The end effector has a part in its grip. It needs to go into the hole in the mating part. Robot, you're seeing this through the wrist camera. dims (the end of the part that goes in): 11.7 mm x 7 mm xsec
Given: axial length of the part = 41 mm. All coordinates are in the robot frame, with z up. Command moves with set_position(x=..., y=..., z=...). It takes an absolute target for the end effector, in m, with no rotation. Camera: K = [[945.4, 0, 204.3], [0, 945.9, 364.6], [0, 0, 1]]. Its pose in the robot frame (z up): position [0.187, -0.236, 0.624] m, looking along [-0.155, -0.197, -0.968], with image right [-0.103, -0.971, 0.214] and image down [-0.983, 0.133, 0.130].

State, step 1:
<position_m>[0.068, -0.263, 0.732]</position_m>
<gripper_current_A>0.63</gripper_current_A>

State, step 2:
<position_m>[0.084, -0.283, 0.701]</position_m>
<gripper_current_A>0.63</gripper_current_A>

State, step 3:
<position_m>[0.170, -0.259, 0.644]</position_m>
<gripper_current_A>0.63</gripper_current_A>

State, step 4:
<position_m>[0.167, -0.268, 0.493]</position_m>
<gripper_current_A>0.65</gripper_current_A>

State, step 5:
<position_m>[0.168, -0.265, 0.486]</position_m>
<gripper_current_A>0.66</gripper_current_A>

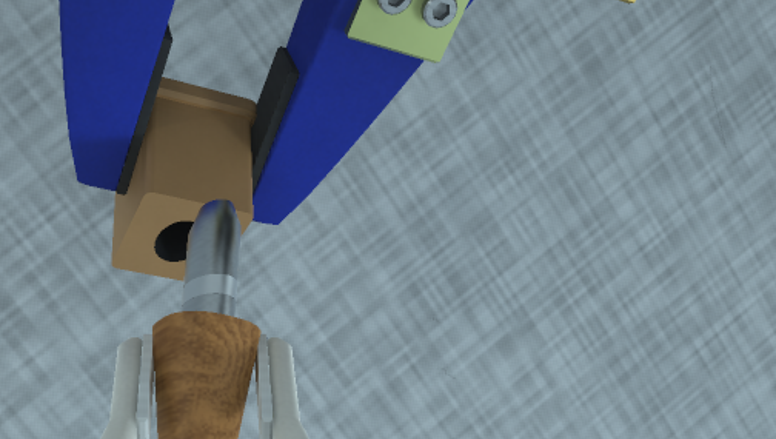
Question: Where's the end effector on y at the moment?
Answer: -0.265
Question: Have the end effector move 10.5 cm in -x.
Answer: set_position(x=0.063, y=-0.265, z=0.486)
